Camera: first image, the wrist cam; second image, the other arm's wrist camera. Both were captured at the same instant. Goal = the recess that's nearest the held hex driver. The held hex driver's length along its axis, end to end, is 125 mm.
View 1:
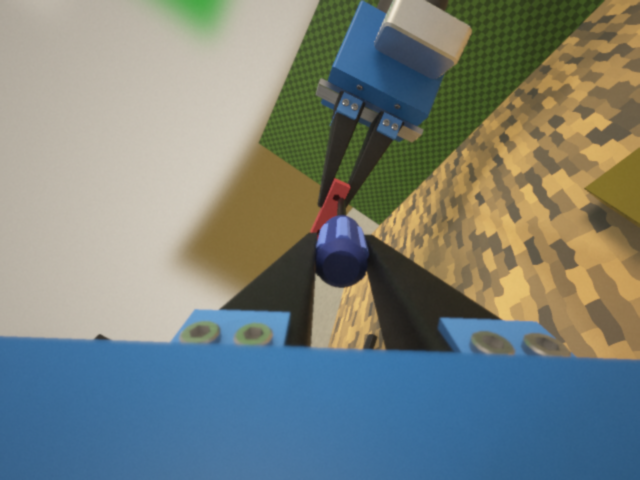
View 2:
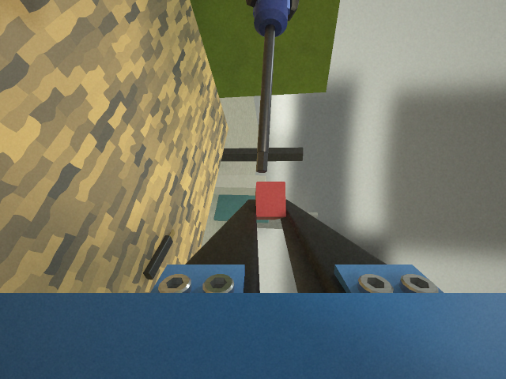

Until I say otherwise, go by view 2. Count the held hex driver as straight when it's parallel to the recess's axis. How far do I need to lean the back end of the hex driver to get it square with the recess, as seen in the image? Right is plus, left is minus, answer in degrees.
-4°
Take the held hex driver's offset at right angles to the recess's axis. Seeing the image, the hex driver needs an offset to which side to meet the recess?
The right
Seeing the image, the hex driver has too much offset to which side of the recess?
The left
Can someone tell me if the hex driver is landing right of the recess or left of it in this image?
It's landing left of it.
